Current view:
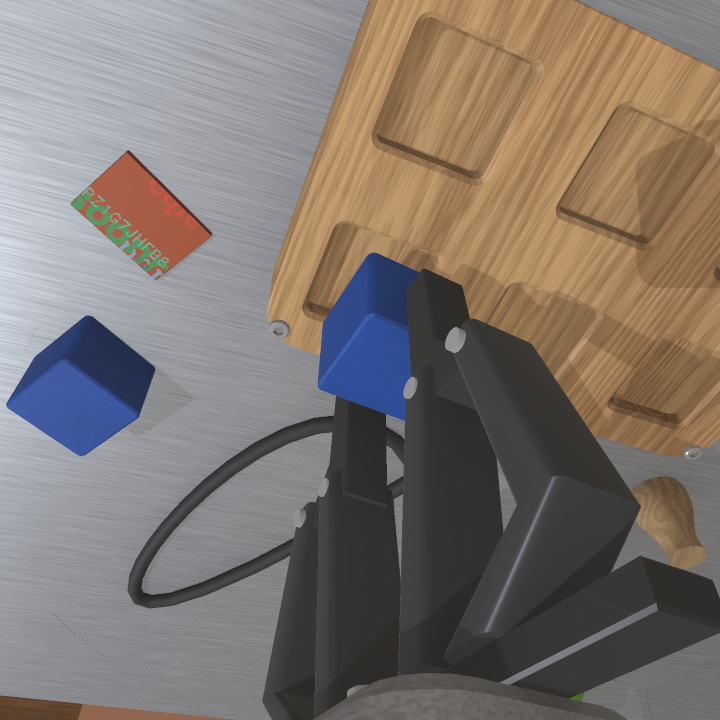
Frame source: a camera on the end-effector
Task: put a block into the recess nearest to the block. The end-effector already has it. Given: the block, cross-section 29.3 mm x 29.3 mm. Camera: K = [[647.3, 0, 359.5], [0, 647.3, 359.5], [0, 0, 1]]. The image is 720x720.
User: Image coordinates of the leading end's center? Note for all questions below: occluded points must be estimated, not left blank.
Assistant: x=391, y=309

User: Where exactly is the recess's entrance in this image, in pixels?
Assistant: x=371, y=286

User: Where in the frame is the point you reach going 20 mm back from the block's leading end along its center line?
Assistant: x=393, y=360

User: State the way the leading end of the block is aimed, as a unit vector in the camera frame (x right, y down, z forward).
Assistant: [0.02, -0.70, 0.71]

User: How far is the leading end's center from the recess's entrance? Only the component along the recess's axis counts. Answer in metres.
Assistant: 0.0099 m

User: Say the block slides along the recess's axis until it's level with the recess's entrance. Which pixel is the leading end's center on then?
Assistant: x=389, y=290

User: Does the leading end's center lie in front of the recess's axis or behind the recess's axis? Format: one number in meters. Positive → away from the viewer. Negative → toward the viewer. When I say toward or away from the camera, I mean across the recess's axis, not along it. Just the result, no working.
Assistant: 0.0022

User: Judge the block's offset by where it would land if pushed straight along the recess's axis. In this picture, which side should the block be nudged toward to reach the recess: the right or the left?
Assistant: It should be nudged toward the left.

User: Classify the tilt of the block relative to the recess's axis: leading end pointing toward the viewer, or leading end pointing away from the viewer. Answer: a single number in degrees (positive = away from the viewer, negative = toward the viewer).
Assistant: -7.5

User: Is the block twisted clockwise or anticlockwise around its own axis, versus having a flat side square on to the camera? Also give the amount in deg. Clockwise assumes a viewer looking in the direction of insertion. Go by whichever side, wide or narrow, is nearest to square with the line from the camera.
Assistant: Clockwise, 31.3°

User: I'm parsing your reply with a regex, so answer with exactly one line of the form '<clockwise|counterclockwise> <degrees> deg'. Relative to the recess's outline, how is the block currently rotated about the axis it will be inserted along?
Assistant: clockwise 6.3 deg

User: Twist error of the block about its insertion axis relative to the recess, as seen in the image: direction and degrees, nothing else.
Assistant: clockwise 6.3°

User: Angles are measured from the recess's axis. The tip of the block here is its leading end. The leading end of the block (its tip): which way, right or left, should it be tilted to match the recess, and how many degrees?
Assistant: Left, 4.2°

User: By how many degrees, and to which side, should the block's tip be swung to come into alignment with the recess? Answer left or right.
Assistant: 4.2 degrees, left
